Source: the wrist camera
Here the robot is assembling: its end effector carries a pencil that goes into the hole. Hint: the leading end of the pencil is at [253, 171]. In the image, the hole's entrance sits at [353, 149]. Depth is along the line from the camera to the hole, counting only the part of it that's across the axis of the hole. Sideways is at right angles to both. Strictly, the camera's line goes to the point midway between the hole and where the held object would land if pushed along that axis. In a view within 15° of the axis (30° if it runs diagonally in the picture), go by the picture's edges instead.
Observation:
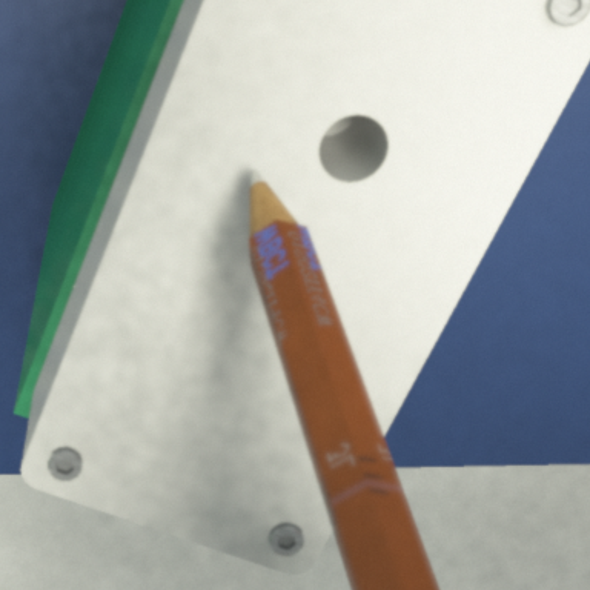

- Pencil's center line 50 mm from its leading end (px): [356, 476]
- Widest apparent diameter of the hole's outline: 72 px
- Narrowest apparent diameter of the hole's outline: 64 px
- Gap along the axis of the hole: 3.4 mm
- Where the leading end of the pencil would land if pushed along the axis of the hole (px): [251, 163]
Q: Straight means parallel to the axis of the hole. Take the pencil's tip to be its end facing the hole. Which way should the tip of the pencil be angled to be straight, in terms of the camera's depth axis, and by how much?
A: Away from the camera, 21°
